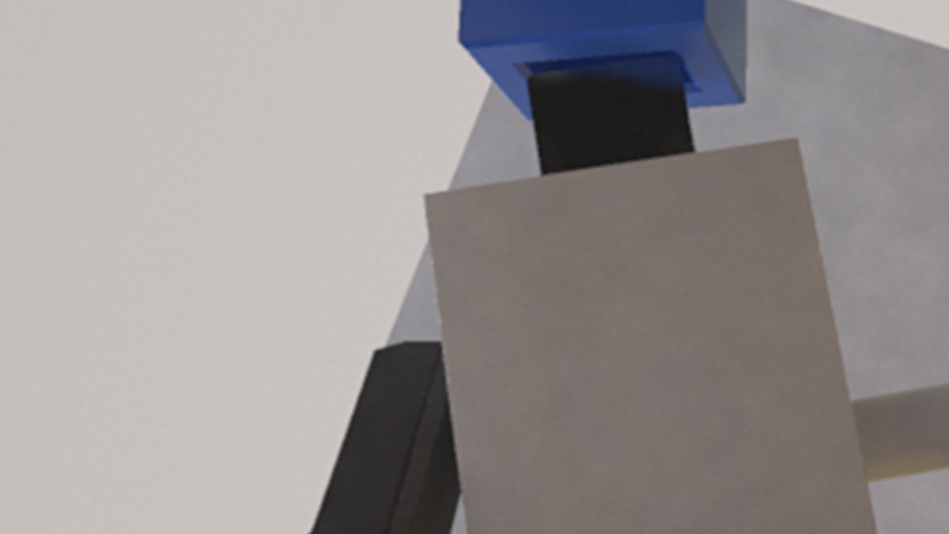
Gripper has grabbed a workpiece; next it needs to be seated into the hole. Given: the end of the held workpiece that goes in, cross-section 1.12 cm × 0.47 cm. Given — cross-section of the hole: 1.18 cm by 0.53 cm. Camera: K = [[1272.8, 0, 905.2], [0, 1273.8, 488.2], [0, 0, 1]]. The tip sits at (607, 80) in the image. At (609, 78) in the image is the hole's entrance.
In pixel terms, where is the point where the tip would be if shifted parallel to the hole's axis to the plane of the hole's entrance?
(607, 67)
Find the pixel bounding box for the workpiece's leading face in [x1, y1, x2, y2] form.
[529, 54, 680, 106]
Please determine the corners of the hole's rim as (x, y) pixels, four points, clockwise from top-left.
(521, 66), (673, 54), (693, 89), (548, 100)
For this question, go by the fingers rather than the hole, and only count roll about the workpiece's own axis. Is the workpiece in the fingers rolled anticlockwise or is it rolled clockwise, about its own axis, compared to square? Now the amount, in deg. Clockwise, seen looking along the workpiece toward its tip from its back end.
0°
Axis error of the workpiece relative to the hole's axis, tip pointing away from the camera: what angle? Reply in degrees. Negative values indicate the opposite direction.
4
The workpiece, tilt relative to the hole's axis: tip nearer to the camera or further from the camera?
further
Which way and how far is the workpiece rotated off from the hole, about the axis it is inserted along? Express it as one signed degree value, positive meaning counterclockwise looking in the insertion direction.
-11°
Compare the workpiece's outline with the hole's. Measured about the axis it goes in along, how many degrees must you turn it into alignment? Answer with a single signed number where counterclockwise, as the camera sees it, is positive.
+11 degrees
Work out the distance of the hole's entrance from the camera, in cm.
10.5 cm
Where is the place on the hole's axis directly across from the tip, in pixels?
(608, 91)
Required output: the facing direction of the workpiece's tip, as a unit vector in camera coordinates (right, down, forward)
[-0.20, -0.96, 0.21]
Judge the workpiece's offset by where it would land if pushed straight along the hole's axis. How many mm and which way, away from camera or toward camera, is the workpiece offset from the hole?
2 mm toward the camera.
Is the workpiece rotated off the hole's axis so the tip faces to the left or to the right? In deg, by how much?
left, 10°
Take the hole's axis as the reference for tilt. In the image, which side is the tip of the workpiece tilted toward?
Left
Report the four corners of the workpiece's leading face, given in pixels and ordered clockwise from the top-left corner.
(529, 75), (674, 54), (680, 86), (542, 106)
